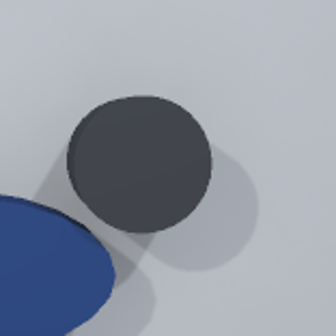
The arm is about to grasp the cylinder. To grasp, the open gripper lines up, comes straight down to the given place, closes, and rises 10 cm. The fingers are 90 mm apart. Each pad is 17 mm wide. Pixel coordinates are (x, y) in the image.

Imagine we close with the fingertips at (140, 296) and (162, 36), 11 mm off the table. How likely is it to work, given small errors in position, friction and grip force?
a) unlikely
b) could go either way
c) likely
c
